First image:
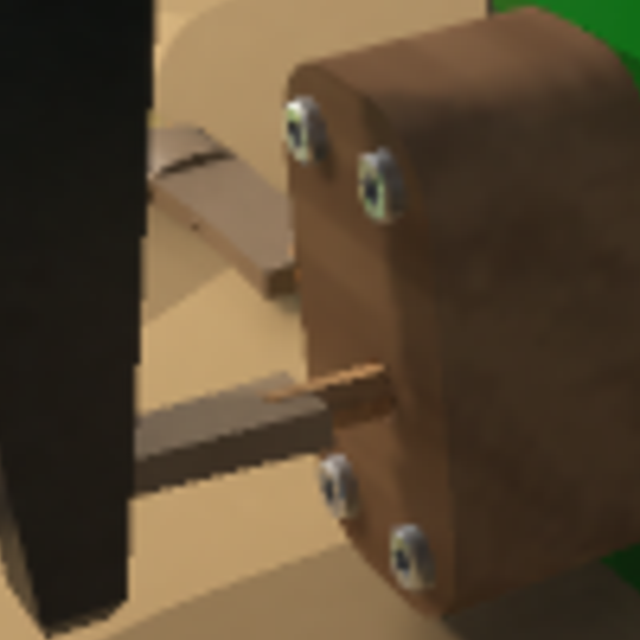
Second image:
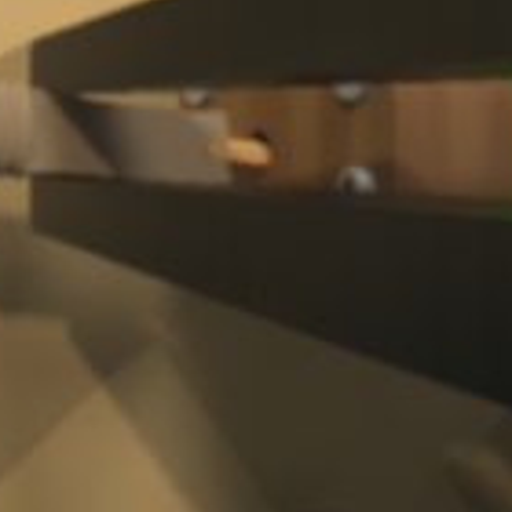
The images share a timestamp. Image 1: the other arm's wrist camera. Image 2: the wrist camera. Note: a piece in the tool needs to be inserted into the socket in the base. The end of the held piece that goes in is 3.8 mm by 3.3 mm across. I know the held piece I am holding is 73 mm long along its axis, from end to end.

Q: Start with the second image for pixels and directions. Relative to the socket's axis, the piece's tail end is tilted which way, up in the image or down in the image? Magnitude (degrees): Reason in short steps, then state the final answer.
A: Tip at (260, 158)
30 mm back along its center line: (34, 132)
If it were straight, that would be at (32, 158)
The difference has a component of 25.3 px up in the image
At about 8.9 px/mm, that's 25.3 / 8.9 = 2.8 mm
Its tail end leans asin(2.8 / 30) = 5° that way, so its tip points down in the image
Answer: up, 5 degrees

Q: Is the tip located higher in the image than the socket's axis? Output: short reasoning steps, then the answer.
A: Tip at (260, 158), socket at (258, 148)
Gap along the axis ≈ 0.3 mm
Pushed straight in, it lands at (262, 158)
Its miss has a component of 10.6 px down in the image
Scale that way ≈ 8.35 px/mm
Offset = 10.6 / 8.35 = 1.3 mm
Answer: no

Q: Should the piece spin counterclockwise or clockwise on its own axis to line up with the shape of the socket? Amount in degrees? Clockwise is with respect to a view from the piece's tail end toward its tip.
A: Can't tell exactly from this view: somewhere between 31 degrees clockwise and 0 degrees. A closer look or another angle would help.

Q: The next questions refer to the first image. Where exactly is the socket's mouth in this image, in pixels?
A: (381, 389)

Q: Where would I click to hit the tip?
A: (384, 389)

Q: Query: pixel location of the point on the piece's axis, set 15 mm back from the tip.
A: (175, 445)

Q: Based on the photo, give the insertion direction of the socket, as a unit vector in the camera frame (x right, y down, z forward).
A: [0.84, -0.22, 0.50]

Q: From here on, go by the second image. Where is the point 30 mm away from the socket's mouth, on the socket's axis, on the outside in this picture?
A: (32, 146)

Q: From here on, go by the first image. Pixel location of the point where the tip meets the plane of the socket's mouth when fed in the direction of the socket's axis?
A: (388, 387)
